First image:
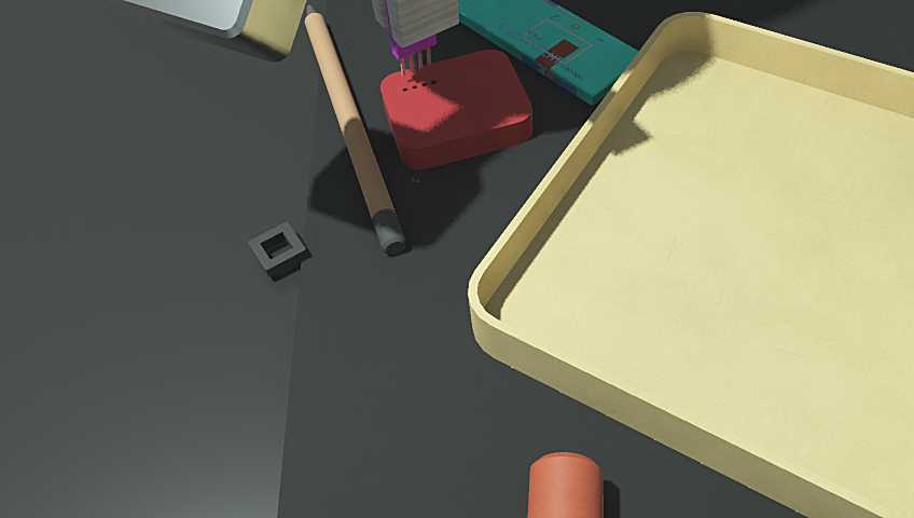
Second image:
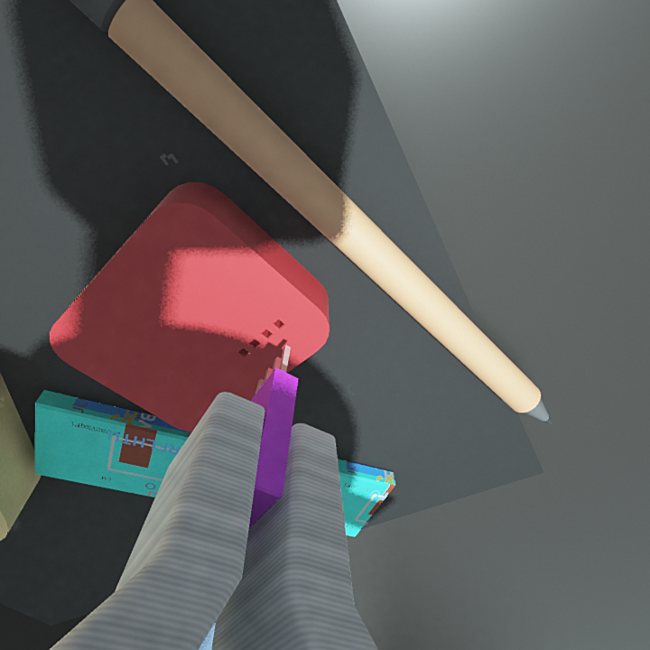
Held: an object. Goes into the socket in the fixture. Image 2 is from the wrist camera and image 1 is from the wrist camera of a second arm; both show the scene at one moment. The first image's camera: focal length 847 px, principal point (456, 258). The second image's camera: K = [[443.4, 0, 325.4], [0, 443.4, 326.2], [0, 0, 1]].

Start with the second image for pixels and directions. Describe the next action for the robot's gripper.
Tilt the object's back end 3.1° right, pivoting on its leading end. Twist it 14.7° clockwise, as seen from its back end. Move the object 3.3 mm left and 3.2 mm to the near side. Then push it straight in.
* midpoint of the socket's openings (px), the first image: (419, 85)
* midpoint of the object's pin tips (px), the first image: (416, 69)
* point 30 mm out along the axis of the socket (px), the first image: (408, 15)
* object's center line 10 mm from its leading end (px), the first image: (414, 47)
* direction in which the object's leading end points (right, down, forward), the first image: [0.04, 0.58, 0.81]
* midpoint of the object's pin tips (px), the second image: (273, 364)
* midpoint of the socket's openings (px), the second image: (260, 339)
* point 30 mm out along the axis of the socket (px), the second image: (239, 463)
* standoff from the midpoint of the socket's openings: 3.6 mm
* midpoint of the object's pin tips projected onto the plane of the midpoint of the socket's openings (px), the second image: (275, 353)
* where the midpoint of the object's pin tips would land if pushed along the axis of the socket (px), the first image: (418, 77)
